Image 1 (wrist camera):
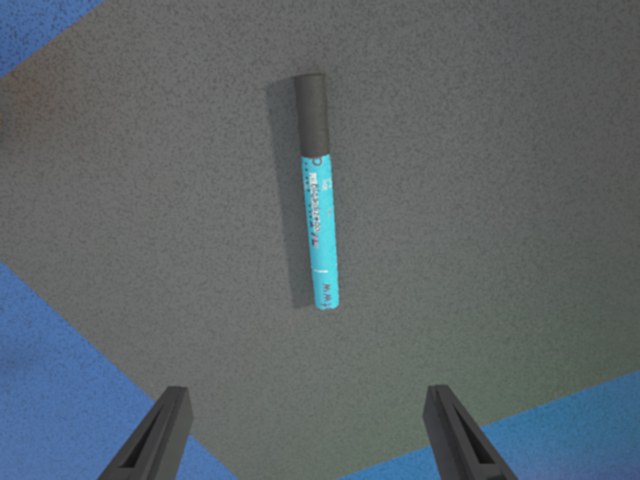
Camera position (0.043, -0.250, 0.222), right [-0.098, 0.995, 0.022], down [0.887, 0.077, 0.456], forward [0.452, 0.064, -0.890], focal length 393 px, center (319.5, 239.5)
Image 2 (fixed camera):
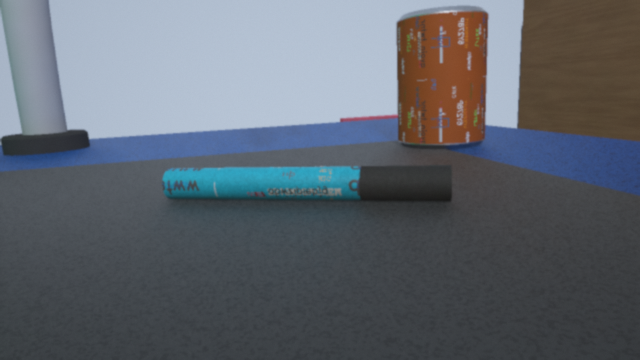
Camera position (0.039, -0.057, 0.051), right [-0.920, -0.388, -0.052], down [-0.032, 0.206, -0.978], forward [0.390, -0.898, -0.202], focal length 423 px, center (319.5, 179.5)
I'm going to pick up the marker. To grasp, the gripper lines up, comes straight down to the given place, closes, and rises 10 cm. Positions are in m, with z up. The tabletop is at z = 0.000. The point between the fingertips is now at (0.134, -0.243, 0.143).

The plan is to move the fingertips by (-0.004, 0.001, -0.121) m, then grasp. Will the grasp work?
No

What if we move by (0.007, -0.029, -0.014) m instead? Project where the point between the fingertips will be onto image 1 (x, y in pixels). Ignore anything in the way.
(217, 377)

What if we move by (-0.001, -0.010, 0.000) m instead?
(273, 397)

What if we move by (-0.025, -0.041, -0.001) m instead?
(152, 318)

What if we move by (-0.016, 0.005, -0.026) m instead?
(328, 301)

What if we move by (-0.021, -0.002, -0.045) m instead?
(308, 257)

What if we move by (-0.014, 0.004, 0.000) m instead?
(328, 365)

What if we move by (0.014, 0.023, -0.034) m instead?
(366, 356)

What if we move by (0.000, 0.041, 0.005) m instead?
(457, 424)
